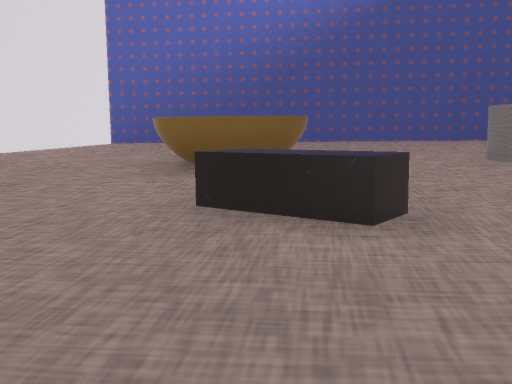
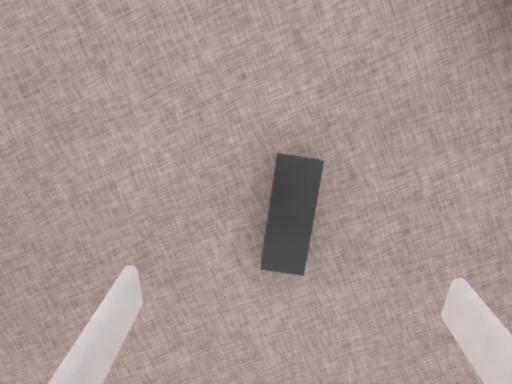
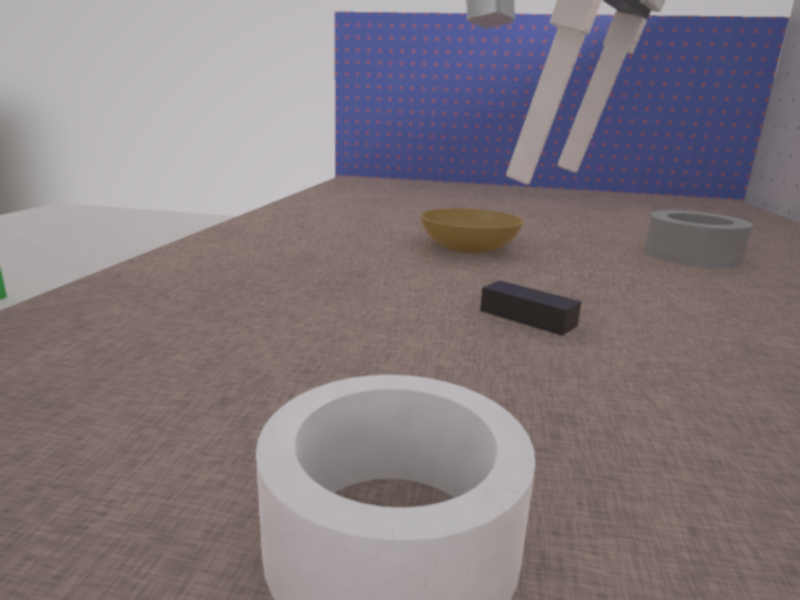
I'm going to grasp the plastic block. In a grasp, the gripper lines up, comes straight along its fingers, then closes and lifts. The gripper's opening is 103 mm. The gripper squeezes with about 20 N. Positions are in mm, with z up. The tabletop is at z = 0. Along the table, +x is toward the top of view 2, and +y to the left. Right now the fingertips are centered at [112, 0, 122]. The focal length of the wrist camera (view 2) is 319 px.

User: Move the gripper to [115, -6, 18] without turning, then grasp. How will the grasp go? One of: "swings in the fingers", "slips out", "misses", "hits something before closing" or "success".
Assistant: success

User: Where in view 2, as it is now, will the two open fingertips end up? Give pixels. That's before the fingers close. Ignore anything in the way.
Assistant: [211, 211] and [367, 216]

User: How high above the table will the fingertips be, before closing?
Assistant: 18 mm
